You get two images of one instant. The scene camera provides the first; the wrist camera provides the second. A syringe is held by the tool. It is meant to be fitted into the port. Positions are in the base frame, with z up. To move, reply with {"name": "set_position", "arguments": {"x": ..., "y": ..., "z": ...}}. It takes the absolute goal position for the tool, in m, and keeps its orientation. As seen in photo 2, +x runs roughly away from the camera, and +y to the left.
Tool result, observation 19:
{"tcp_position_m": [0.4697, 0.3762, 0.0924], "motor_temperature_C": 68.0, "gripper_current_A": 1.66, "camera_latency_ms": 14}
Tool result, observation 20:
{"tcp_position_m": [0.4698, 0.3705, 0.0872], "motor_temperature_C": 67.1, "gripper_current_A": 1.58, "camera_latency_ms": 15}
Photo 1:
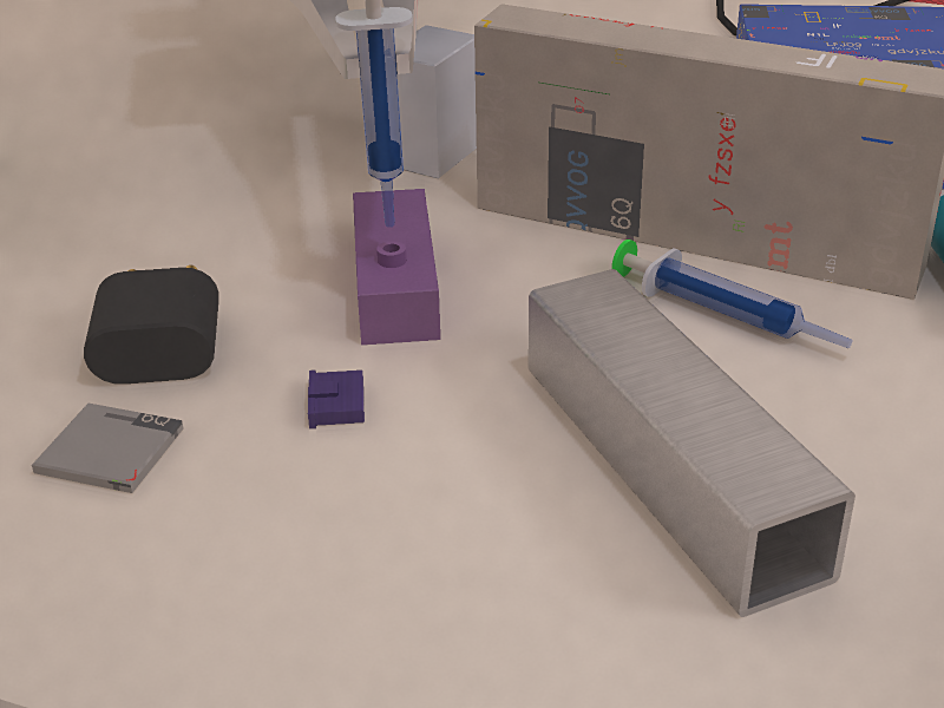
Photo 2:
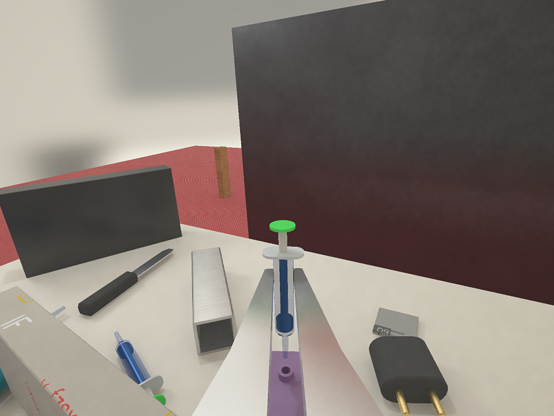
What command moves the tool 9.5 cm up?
{"name": "set_position", "arguments": {"x": 0.4698, "y": 0.3705, "z": 0.1822}}
